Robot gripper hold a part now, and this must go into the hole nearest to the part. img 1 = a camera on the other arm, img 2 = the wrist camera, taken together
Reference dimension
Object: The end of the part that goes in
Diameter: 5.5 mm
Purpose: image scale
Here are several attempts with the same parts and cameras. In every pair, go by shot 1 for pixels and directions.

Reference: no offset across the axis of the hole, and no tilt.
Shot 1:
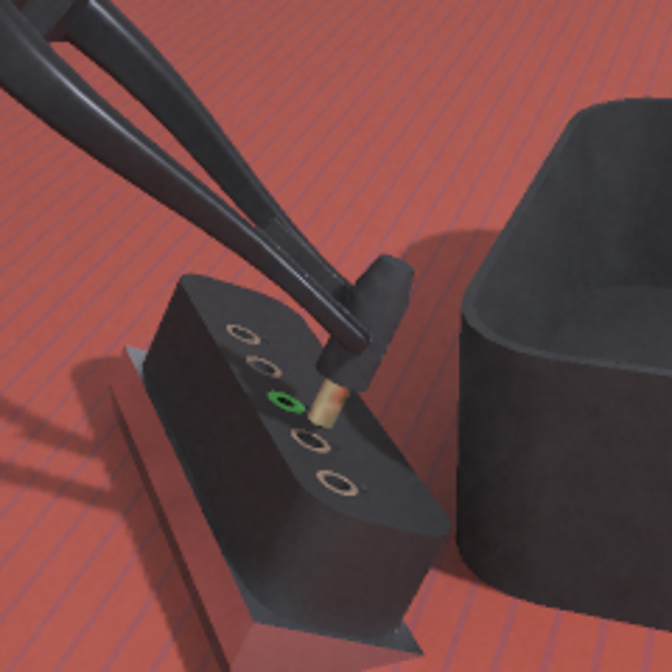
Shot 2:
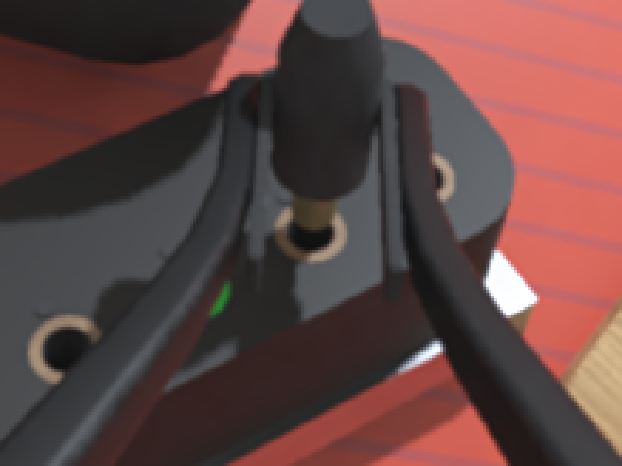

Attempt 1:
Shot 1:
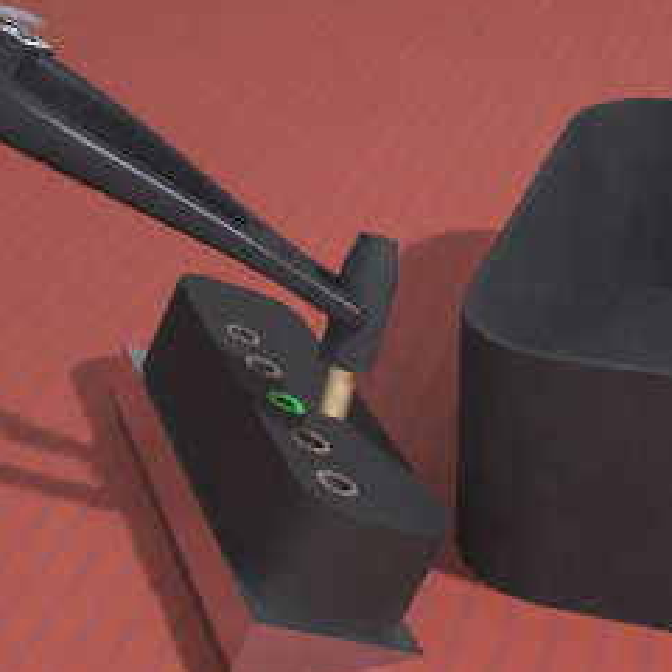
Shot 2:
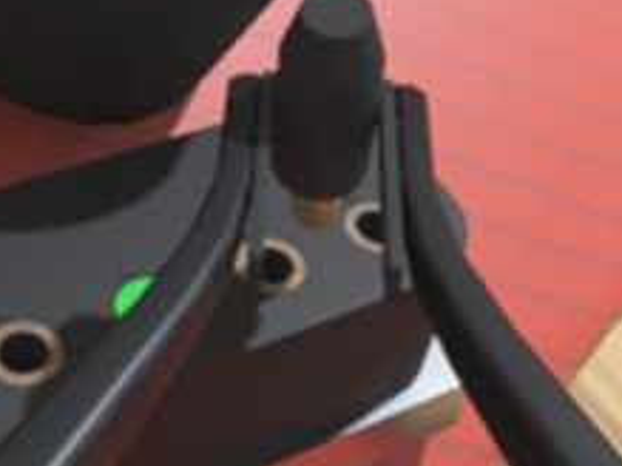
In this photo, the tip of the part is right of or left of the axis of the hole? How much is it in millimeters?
Right, 1.7 mm
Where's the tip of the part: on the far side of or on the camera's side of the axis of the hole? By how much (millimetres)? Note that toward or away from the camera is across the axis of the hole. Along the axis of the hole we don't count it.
Camera's side, 3.9 mm
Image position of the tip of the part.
(331, 417)
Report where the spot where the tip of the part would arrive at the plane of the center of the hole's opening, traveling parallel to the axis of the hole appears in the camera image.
(315, 450)
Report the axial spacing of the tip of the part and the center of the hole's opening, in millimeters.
7.7 mm
